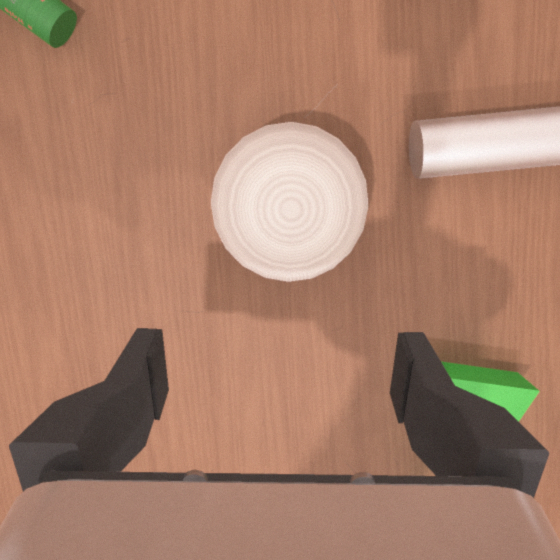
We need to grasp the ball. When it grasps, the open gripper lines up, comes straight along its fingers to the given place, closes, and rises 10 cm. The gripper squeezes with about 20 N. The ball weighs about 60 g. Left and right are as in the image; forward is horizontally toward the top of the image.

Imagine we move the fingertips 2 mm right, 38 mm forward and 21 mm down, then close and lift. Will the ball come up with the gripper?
No
